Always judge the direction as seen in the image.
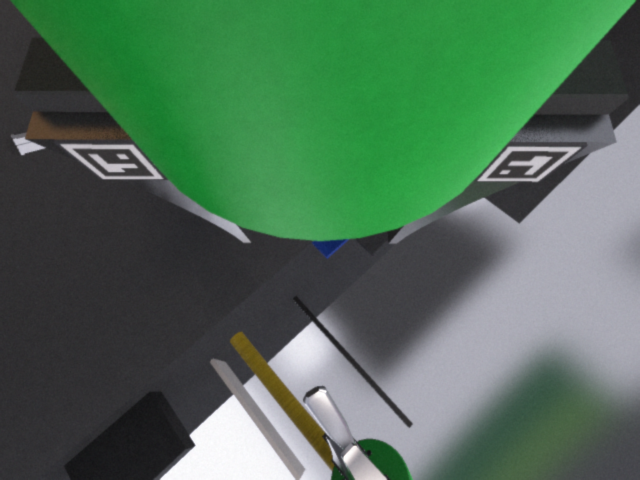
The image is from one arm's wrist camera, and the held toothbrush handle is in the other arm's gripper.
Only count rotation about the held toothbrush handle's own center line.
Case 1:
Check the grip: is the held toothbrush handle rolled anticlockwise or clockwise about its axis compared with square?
Clockwise
